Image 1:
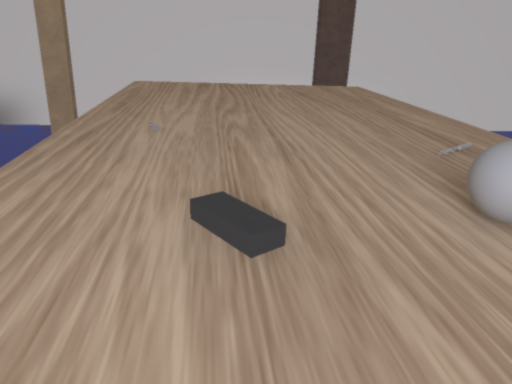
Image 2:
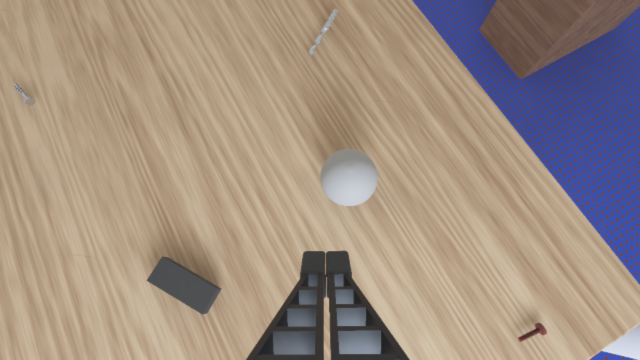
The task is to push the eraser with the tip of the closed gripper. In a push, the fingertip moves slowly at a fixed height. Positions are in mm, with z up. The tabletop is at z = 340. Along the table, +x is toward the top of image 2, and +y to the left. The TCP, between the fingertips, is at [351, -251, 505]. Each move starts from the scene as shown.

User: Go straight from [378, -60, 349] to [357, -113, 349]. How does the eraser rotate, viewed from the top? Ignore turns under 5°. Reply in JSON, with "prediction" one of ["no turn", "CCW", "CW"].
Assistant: {"prediction": "CW"}

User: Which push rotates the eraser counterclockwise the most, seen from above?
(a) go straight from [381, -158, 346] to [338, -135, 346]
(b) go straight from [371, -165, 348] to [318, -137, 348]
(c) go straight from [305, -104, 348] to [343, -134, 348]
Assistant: (c)

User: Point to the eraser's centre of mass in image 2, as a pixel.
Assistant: [184, 284]

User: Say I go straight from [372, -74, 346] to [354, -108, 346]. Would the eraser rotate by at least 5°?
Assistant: No.

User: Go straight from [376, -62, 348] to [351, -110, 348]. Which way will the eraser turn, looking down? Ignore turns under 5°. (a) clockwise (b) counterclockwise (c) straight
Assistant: c

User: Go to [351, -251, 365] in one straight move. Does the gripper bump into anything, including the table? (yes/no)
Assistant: no

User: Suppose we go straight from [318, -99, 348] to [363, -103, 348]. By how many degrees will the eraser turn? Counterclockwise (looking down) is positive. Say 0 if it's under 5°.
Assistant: -37

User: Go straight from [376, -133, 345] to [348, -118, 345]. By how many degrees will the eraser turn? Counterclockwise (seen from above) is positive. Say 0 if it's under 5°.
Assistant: 32

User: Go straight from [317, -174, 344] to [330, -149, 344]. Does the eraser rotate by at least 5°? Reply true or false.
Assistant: false

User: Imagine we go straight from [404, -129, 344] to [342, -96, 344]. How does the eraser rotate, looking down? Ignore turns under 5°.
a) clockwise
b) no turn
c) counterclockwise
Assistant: c
